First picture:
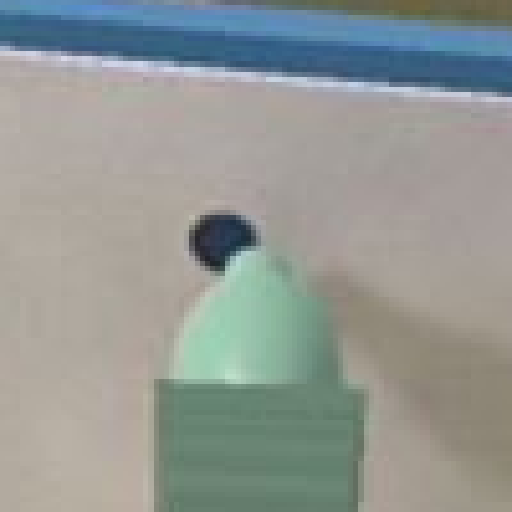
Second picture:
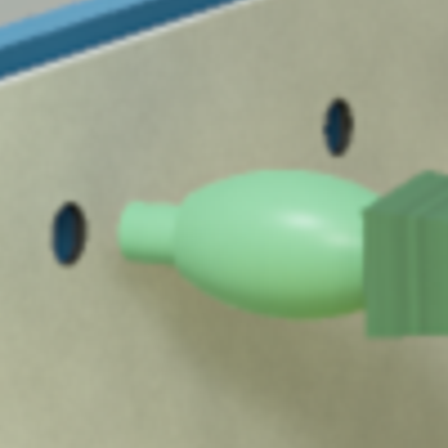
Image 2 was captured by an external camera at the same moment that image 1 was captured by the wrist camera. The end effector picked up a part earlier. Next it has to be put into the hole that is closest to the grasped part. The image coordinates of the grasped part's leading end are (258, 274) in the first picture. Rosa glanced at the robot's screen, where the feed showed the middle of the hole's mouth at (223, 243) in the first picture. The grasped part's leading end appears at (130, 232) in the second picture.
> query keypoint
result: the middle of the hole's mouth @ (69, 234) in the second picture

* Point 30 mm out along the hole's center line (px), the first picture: (177, 399)
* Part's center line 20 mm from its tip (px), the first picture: (257, 389)
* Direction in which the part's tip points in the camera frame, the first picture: [0.08, -0.37, 0.93]
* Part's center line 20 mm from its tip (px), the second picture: (309, 246)
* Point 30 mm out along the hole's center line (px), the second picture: (321, 253)
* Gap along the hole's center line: 5.1 mm
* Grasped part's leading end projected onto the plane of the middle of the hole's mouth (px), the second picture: (90, 229)
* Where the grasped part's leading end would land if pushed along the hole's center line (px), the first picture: (264, 250)
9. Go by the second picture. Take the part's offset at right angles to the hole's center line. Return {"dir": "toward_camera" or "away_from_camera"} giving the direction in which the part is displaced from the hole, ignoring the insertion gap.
{"dir": "away_from_camera"}
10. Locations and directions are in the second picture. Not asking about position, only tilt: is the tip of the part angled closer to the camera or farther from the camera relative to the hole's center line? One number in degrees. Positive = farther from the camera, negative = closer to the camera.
-7.1
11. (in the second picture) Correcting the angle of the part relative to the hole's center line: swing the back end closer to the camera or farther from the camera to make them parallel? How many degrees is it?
7.1° closer
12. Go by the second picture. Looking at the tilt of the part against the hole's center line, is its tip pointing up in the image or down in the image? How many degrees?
0.3° up
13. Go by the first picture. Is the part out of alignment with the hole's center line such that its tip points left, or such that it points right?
Left
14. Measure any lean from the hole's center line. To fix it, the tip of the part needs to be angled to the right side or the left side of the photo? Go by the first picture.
It needs to be angled to the right side.
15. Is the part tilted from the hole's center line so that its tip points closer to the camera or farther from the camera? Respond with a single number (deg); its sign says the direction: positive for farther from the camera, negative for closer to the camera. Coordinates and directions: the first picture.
-0.8
